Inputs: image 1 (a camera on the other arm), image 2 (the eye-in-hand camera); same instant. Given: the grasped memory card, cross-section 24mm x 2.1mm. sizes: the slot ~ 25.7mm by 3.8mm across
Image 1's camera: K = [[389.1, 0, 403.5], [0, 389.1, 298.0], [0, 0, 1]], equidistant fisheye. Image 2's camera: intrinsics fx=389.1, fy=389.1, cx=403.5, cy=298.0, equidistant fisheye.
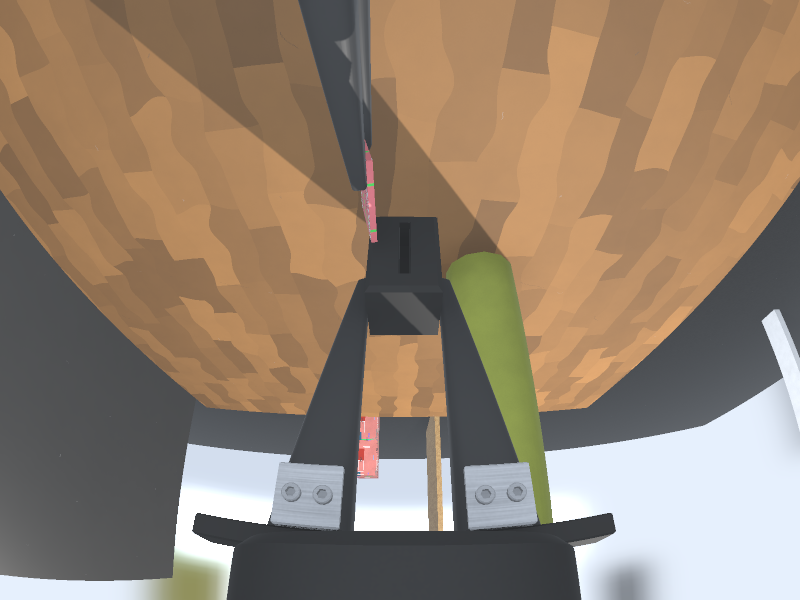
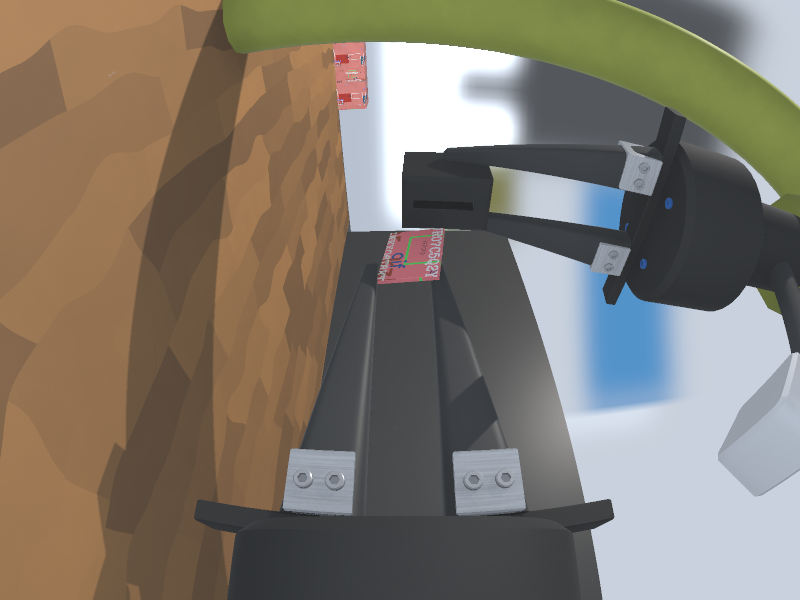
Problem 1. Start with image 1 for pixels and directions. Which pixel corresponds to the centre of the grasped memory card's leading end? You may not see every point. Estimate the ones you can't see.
(369, 223)

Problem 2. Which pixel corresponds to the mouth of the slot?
(404, 246)

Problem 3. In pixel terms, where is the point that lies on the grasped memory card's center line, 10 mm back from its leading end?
(367, 200)

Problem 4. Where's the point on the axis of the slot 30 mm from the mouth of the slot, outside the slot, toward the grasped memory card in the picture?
(404, 176)

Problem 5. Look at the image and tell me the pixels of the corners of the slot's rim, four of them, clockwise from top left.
(399, 222), (409, 222), (410, 273), (398, 273)

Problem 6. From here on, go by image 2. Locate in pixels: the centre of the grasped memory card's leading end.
(417, 232)

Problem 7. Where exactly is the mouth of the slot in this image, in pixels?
(443, 205)

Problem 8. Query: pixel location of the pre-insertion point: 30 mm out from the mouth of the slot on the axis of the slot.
(446, 247)

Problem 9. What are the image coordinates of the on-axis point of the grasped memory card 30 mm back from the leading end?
(407, 276)

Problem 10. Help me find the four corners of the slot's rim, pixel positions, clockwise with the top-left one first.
(413, 200), (474, 203), (473, 210), (413, 208)

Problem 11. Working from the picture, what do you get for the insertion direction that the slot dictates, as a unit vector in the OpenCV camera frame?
[0.05, -0.70, 0.72]

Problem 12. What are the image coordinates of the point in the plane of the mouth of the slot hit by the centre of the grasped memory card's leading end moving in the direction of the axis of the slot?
(417, 230)

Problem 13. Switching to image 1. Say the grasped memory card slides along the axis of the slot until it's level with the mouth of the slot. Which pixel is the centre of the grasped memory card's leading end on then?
(369, 225)

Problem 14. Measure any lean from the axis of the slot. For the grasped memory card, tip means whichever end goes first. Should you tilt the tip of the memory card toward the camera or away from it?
away

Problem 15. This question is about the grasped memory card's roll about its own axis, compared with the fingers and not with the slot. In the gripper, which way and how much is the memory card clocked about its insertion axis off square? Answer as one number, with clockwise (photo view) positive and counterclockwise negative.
-13°

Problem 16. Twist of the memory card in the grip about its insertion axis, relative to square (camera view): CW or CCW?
CCW

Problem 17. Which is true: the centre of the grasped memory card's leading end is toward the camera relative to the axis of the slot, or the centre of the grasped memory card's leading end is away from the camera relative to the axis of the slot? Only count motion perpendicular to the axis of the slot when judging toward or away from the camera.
away

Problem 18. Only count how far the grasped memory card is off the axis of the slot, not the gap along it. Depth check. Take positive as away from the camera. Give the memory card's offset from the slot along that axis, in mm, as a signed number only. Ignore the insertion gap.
+11.7

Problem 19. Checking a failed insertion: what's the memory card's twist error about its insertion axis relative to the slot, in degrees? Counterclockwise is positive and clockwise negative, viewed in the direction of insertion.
13°

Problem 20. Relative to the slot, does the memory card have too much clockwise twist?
No.

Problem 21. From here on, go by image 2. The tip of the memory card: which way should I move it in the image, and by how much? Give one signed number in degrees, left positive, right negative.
6°

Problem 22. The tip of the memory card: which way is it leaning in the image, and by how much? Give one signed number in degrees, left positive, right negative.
-6°
